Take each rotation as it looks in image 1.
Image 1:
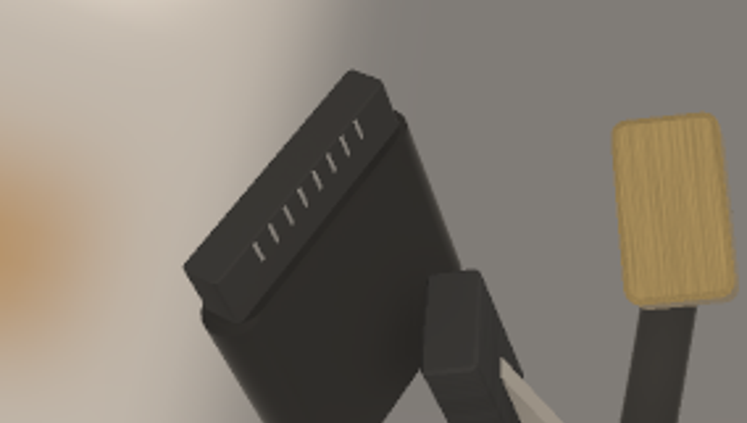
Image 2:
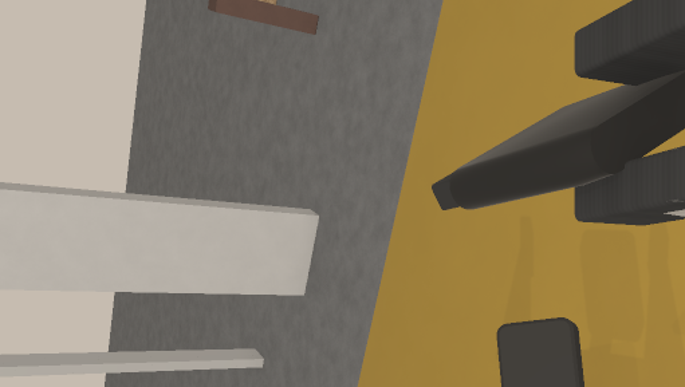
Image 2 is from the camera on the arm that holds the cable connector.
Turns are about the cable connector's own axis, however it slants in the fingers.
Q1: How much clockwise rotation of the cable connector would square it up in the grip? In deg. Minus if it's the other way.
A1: -30.7
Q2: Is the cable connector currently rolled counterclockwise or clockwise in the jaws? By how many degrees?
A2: 30.7° clockwise
